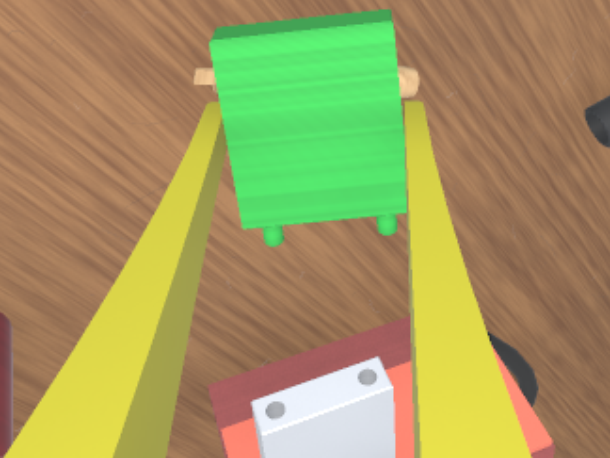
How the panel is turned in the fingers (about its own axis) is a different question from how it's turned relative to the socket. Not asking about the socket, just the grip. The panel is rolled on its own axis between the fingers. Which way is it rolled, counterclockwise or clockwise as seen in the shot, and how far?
Counterclockwise, 2°

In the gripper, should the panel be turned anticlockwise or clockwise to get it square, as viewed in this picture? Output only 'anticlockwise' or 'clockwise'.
clockwise

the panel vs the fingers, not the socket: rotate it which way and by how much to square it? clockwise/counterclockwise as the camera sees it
clockwise, 2°

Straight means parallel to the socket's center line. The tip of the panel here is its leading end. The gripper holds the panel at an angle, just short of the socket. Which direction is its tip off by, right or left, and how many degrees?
Right, 3 degrees

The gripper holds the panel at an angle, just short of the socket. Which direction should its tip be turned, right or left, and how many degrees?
Left, 3 degrees

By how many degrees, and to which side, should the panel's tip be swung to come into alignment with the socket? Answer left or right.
3 degrees, left

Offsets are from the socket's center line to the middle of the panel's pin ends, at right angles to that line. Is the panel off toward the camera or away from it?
toward

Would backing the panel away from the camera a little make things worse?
No

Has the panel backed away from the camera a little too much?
No

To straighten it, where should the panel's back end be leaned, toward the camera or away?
It should be leaned toward the camera.

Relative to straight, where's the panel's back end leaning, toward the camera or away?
It's leaning away from the camera.

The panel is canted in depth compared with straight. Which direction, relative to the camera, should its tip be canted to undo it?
Away from the camera

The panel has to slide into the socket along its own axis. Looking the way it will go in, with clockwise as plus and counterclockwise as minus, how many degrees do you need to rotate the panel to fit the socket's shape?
-19°

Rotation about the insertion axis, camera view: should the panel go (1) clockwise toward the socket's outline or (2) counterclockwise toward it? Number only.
2

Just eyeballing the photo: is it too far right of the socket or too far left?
It's too far right.

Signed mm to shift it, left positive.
5.2 mm
